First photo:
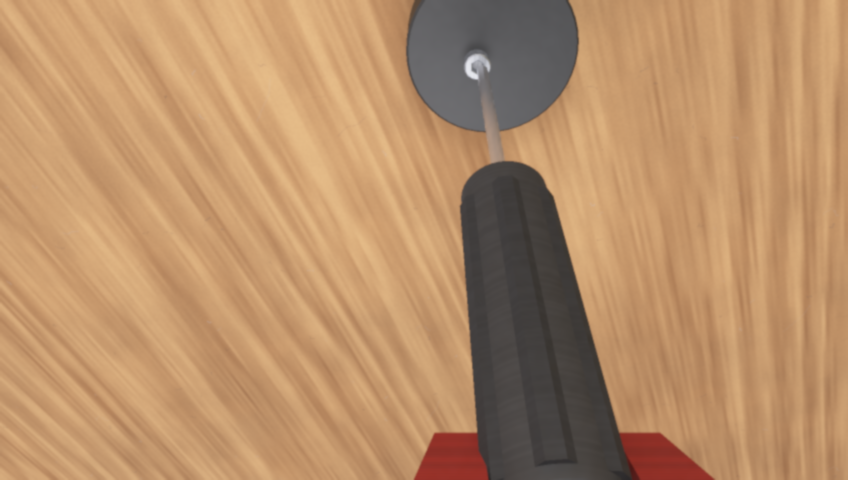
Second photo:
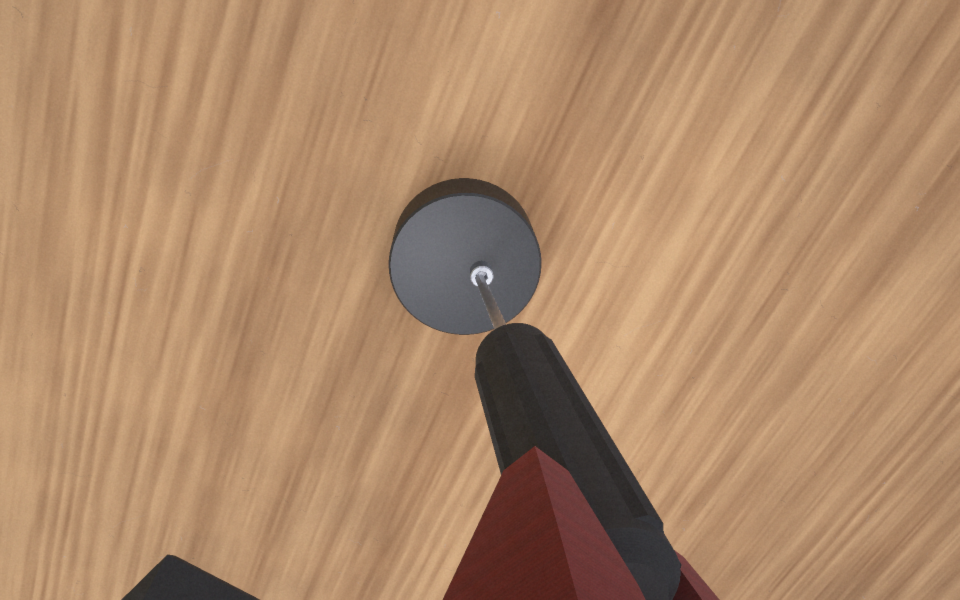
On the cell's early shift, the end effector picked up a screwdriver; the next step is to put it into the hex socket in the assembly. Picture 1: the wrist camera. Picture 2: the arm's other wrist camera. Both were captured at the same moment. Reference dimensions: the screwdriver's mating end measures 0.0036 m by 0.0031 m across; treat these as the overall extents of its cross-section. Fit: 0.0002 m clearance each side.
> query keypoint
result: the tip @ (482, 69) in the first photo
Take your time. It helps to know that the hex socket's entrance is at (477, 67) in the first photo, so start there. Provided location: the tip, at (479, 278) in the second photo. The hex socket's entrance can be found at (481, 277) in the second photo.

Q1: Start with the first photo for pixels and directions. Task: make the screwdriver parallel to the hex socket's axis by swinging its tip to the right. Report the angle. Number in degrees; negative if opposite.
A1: -2
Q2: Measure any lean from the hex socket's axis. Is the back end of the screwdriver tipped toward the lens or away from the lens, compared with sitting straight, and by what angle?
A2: Away from the lens, 7°
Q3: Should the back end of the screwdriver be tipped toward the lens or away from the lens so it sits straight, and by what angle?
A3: Toward the lens, 7°
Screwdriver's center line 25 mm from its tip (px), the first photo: (488, 108)
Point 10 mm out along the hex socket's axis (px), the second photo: (483, 288)
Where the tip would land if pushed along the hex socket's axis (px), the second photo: (479, 275)
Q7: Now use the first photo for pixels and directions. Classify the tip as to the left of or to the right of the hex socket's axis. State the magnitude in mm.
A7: Right, 1.2 mm
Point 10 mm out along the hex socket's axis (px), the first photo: (480, 77)
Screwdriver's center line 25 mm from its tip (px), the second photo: (490, 302)
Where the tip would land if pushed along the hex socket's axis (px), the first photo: (481, 66)
